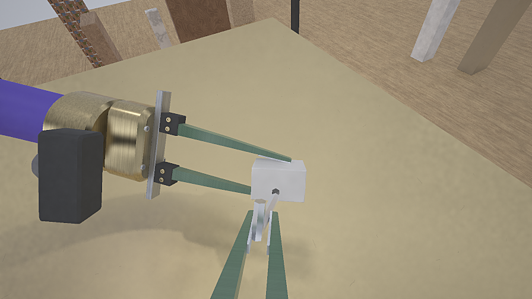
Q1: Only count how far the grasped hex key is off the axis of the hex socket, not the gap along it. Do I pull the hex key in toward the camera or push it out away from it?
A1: Push it out away from the camera, 5.2 mm.
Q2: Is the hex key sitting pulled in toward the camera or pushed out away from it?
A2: Pulled in toward the camera, 5.2 mm.
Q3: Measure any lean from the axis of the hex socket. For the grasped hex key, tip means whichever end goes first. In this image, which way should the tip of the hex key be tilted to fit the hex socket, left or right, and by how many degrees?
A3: Left, 9 degrees
